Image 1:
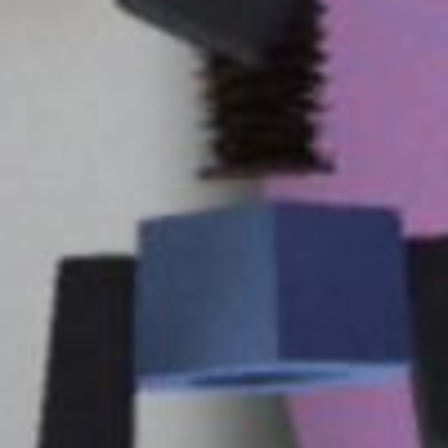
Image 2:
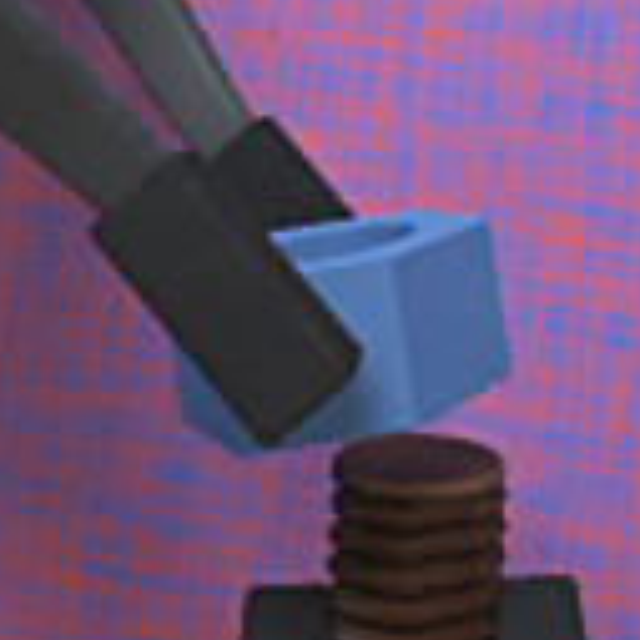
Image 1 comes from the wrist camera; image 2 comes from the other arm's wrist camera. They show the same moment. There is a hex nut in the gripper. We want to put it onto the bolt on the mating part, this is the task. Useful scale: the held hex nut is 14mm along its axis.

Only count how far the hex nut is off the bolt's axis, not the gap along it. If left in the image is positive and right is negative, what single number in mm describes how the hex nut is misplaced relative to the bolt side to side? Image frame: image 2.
+6.5 mm

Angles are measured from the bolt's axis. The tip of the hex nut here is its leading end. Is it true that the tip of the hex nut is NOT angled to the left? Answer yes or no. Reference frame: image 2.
yes
